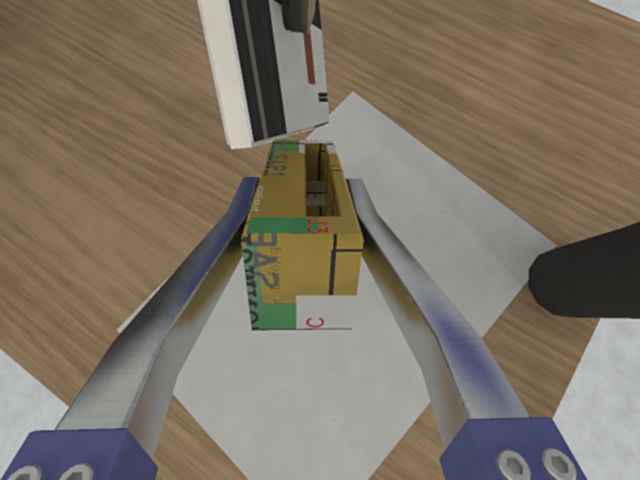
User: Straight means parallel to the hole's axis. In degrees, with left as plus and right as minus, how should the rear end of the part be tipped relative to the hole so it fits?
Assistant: -7°
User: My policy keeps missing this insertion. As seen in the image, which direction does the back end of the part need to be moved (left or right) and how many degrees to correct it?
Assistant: Right, 7 degrees
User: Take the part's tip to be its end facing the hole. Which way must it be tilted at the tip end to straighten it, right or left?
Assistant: left
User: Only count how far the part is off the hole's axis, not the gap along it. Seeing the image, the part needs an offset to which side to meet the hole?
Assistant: The right
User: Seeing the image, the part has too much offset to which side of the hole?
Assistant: The left
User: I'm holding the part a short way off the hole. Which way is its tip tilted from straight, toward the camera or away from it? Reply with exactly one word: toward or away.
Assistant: toward
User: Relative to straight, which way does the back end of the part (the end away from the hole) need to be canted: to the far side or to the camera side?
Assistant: Camera side
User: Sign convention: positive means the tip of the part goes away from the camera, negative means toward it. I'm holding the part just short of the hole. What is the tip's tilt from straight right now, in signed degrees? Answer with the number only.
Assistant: -10
